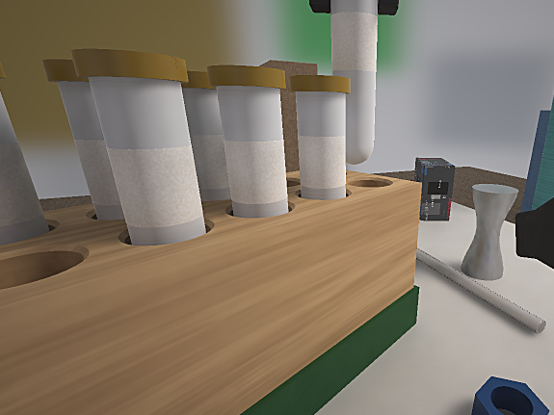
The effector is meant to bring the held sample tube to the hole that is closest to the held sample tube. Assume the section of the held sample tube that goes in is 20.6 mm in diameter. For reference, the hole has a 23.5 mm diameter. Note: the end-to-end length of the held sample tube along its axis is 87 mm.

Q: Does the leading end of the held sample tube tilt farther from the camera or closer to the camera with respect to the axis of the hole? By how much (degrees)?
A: 2.3° farther

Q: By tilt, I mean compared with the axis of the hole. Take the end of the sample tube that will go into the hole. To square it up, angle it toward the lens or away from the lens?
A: Toward the lens

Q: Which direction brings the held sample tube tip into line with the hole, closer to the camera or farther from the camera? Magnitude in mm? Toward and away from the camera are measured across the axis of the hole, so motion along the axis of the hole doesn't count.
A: Can't tell exactly from this view: somewhere between 1.0 mm closer and 10.0 mm farther. A closer look or another angle would help.
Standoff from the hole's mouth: 10.0 mm
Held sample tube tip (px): (353, 163)
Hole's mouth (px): (368, 181)
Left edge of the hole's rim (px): (346, 181)
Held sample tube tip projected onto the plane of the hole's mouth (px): (353, 182)
